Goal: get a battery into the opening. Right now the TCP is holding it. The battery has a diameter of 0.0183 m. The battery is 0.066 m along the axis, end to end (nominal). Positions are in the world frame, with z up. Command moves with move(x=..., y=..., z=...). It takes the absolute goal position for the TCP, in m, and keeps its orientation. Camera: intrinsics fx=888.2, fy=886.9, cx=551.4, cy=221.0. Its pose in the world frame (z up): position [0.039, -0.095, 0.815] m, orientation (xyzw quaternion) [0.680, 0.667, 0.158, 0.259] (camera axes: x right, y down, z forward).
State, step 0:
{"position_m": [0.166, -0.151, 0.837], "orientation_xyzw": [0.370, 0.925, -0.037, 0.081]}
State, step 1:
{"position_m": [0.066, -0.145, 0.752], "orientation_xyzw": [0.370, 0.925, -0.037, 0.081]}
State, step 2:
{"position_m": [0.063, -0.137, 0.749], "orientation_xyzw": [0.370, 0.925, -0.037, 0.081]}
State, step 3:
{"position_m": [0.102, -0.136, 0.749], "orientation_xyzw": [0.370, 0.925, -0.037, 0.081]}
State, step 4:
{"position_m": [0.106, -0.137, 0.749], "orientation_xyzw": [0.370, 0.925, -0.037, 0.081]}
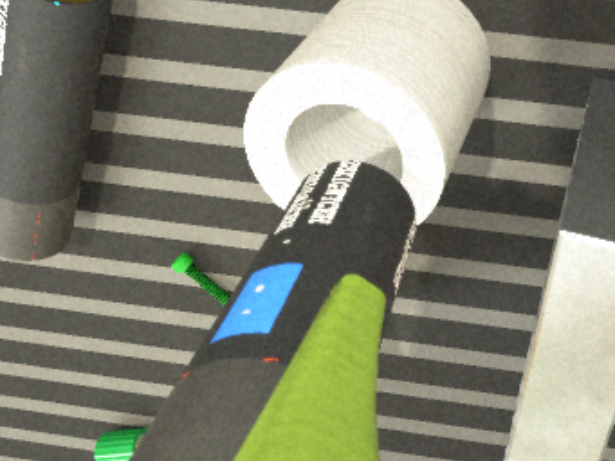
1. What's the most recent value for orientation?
[0.370, 0.925, -0.037, 0.081]
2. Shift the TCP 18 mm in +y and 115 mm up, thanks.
move(x=0.106, y=-0.119, z=0.864)
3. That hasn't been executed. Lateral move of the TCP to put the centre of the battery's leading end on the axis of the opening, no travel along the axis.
move(x=0.102, y=-0.141, z=0.749)
